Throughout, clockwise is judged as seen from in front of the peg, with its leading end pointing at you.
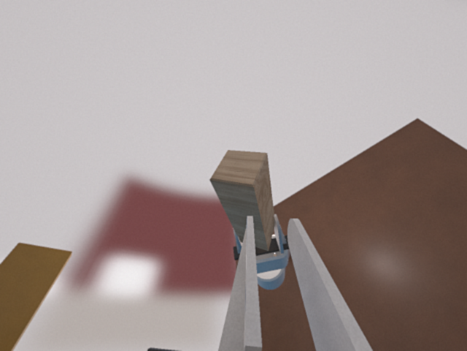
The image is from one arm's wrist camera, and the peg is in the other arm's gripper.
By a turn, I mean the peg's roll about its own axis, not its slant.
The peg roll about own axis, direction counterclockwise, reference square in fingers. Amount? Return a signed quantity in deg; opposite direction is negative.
-29
